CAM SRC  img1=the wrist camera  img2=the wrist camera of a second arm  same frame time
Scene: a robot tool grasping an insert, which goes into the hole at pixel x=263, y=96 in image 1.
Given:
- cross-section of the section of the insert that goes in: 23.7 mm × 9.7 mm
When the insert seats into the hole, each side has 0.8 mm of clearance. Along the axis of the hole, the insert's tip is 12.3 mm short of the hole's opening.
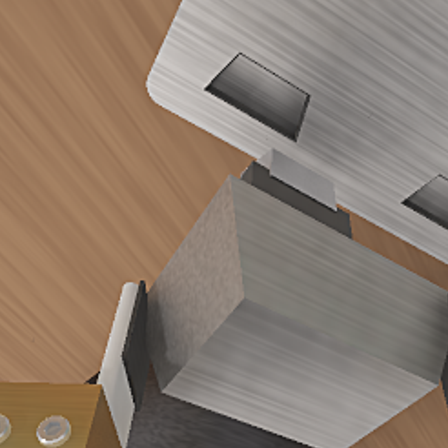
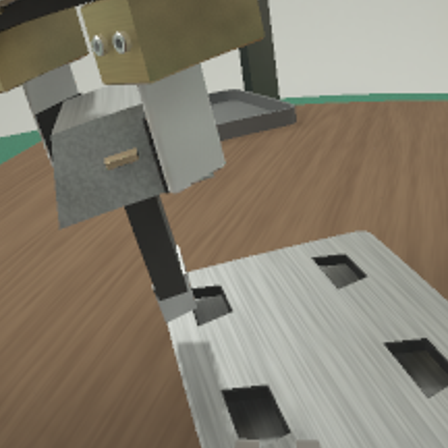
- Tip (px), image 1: (292, 178)
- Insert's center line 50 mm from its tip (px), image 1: (296, 330)
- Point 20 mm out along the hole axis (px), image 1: (261, 128)
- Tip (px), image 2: (177, 297)
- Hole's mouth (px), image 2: (209, 302)
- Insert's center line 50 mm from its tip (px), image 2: (124, 144)
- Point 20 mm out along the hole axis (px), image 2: (197, 248)
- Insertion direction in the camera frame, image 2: [0.09, 0.81, 0.57]
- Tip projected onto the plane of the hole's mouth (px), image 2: (186, 331)
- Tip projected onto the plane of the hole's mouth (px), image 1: (291, 157)
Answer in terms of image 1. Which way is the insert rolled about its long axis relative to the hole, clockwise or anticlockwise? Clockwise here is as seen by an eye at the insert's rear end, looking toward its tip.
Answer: Clockwise
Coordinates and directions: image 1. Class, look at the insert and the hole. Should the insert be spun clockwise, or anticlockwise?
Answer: anticlockwise
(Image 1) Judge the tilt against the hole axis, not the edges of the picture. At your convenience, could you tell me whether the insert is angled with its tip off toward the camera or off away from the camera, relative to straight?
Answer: Toward
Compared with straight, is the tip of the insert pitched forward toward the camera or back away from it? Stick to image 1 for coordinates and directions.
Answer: The tip is pitched forward toward the camera.
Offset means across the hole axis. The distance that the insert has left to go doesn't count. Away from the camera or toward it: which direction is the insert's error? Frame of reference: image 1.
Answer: Away from the camera.
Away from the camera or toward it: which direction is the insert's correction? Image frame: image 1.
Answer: Toward the camera.
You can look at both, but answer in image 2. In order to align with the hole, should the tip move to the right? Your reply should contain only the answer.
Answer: Yes
